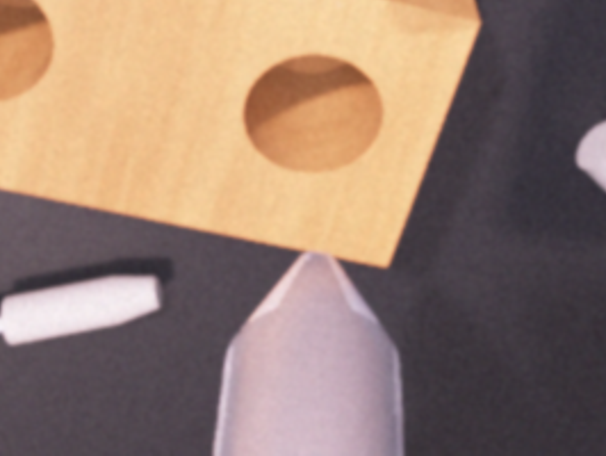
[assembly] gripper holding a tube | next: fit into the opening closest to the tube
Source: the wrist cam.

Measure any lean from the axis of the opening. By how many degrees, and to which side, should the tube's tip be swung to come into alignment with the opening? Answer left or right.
2 degrees, left

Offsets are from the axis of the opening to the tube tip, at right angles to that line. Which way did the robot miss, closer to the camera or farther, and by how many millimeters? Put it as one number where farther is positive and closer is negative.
-1 mm

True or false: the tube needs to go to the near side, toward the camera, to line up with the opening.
False

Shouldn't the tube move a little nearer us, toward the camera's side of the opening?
No
